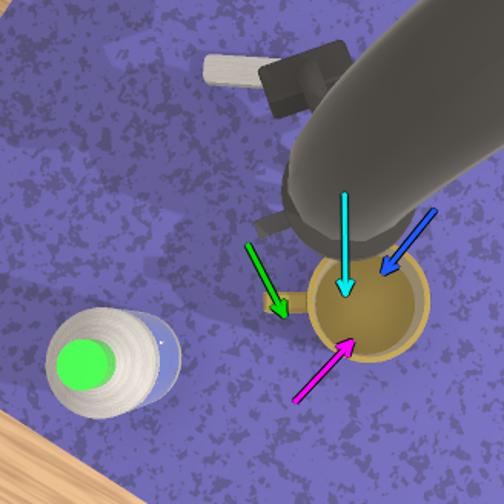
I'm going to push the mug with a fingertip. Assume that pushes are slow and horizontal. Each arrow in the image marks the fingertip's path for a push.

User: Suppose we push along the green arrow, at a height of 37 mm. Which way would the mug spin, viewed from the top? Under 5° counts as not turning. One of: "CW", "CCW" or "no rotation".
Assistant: CCW
